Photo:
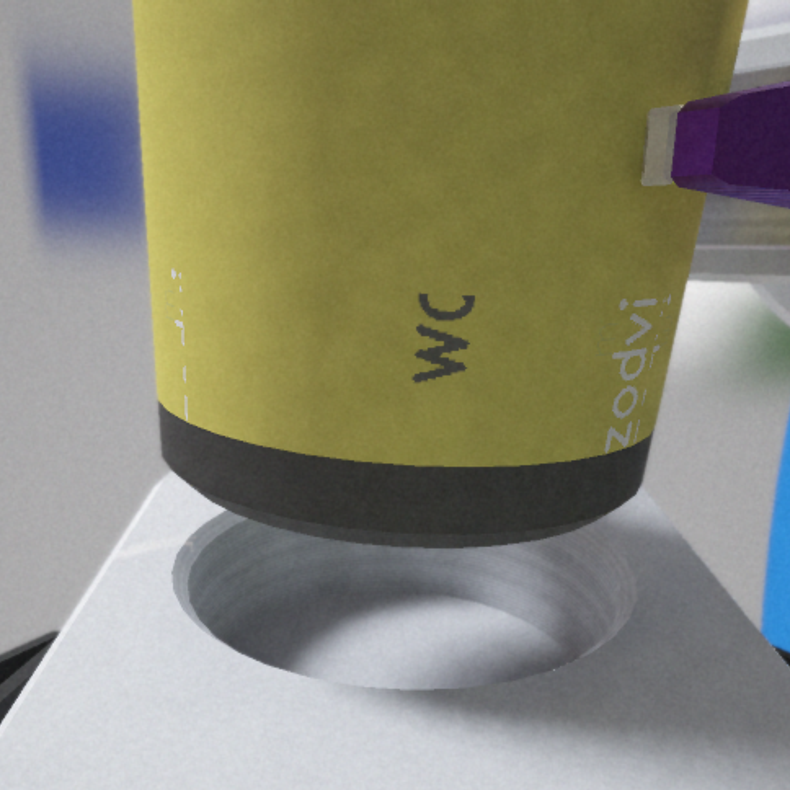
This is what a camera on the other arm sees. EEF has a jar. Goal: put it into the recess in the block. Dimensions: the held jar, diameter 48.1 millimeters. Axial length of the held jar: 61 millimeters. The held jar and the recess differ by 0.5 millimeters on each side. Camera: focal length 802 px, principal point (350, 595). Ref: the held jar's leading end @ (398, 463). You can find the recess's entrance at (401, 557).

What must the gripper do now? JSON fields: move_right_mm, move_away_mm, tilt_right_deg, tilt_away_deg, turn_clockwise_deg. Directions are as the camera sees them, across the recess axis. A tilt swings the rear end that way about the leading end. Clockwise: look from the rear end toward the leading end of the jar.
{"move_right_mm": 0.7, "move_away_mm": 3.7, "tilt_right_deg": -2, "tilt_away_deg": -2, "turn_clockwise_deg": 0}
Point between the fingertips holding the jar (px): (389, 171)
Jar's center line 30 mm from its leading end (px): (423, 131)
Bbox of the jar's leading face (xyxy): [183, 411, 614, 548]
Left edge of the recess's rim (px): (192, 550)
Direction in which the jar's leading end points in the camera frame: [-0.05, 0.89, 0.45]
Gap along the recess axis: 12.6 mm
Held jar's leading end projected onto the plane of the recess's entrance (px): (394, 571)
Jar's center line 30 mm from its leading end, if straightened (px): (409, 130)
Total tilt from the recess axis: 3°
